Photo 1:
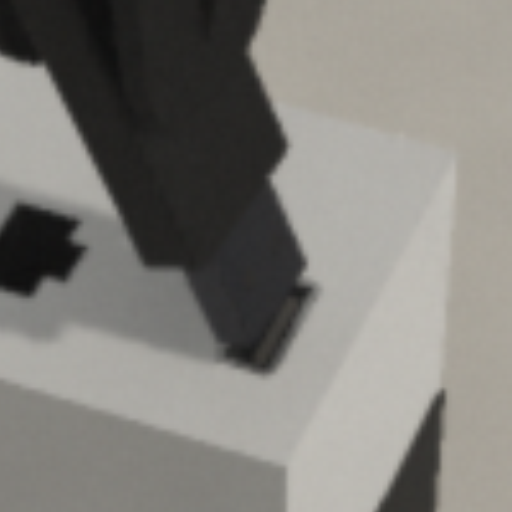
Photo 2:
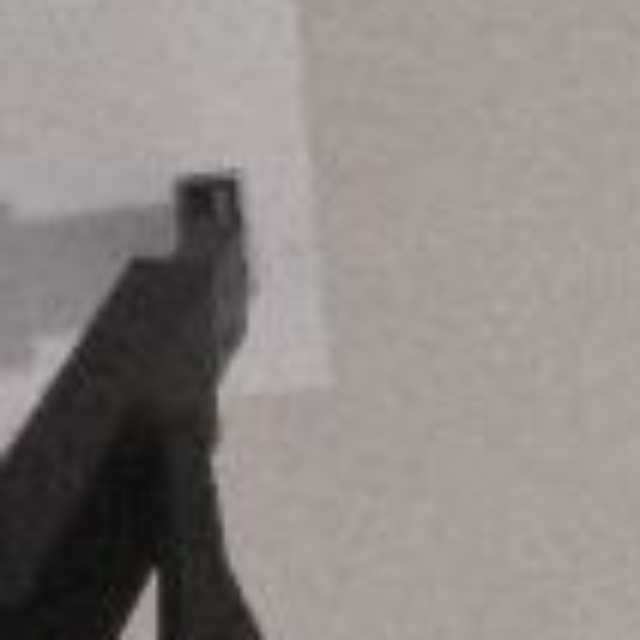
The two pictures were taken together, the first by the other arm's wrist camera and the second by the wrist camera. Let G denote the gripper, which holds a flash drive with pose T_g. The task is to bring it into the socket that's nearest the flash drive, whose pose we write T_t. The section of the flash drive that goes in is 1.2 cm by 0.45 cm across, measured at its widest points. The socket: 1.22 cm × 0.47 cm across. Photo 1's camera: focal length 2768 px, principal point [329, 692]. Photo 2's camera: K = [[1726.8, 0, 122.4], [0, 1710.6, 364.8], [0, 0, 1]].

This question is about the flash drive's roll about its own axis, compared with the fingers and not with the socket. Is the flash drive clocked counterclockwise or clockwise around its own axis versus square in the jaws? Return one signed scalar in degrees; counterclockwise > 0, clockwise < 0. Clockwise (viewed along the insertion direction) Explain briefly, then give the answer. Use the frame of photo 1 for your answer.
Across its tip, its midline runs from [244, 303] to [282, 305]
Square in the fingers, that would run from [245, 301] to [281, 306]
So it's rolled about 5° counterclockwise
Answer: 5
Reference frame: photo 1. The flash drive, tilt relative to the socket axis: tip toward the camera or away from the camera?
Toward
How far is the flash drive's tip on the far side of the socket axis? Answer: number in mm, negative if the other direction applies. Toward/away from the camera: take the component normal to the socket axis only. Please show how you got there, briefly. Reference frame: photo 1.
Photo 1: tip at [263, 304], socket at [268, 321]
Photo 2: tip at [222, 274], socket at [217, 241]
Let g be the gap along the axis, d the offset away from photo 1's camera, and s the offset to the right in photo 1
s ≈ -0.5 mm
In photo 1 it looks 1.7 mm out along the axis: 0.71 g + 0.71 d = 1.7
In photo 2 it looks 3.0 mm out along the axis: 0.49 g - 0.81 d - 0.33 s = 3.0
Solving: g = 3.7 mm, d = -1.3 mm
Answer: -1.3
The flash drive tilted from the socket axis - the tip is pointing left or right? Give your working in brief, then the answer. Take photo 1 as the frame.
Tip at [263, 304]
20 mm back along its center line: [187, 141]
If it were straight, that would be at [263, 147]
The difference has a component of 76.4 px left
At about 10.84 px/mm, that's 76.4 / 10.84 = 7.0 mm
Its rear end leans asin(7.0 / 20) = 20° that way, so its tip points right
Answer: Right
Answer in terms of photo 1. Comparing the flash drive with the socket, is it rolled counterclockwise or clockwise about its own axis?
Clockwise
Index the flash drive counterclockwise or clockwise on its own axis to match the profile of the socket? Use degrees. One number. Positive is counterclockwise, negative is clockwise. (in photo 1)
5
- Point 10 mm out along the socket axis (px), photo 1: [268, 247]
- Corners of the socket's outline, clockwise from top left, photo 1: [269, 275], [313, 288], [266, 369], [222, 356]
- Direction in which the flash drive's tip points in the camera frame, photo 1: [0.34, 0.66, 0.67]
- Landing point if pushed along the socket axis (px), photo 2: [219, 254]
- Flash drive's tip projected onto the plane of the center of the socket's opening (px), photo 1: [263, 331]
